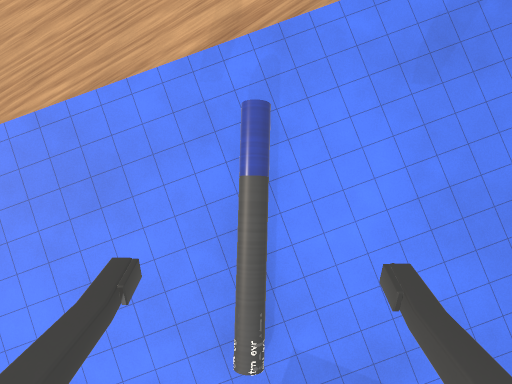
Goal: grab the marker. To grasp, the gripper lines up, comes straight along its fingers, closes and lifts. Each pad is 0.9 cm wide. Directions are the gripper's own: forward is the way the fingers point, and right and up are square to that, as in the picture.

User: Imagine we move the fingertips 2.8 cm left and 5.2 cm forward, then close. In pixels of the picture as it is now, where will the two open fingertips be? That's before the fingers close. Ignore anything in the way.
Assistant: [121, 203] and [297, 207]

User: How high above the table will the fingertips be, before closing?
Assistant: 0.8 cm

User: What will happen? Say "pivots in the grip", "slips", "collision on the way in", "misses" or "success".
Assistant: success

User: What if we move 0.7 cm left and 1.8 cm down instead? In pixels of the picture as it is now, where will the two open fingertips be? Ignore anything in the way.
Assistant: [131, 301] and [357, 306]

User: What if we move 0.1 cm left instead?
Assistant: [138, 267] and [377, 272]

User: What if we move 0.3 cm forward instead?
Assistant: [142, 263] and [378, 268]

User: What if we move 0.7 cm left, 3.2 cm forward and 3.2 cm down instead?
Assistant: [155, 276] and [336, 280]
